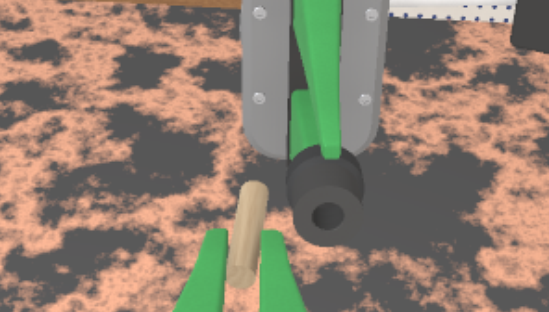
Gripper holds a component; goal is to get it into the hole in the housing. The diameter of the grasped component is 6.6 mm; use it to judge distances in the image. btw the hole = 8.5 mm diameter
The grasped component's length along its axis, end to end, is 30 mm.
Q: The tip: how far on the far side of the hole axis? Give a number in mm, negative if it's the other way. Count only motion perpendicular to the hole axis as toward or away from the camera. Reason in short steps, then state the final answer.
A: Tip at (254,192), hole at (328,217)
Gap along the axis ≈ 23.6 mm
Pushed straight in, it lands at (256,147)
Its miss has a component of 72.8 px nearer to the camera
Scale that way ≈ 3.35 px/mm
Offset = 72.8 / 3.35 = 21.7 mm
=> -21.7
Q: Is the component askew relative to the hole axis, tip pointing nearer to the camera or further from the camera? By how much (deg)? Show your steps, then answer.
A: If it were straight, the component would be seen about 29° from end-on
It's seen about 37° from end-on
Its back end leans 37 - 29 = 8° further from the camera, so its tip points nearer to the camera
=> 8 deg nearer
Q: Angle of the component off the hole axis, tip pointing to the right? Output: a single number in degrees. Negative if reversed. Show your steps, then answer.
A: Tip at (254,192)
20 mm back along its center line: (245,247)
If it were straight, that would be at (252,237)
The difference has a component of 8.5 px to the left
At about 4.62 px/mm, that's 8.5 / 4.62 = 1.8 mm
Its back end leans asin(1.8 / 20) = 5° that way, so its tip points to the right
=> 5
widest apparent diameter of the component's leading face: 28 px
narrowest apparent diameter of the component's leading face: 22 px
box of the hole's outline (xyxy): [312, 203, 343, 230]
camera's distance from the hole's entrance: 23.7 cm
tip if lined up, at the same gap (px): (333,265)
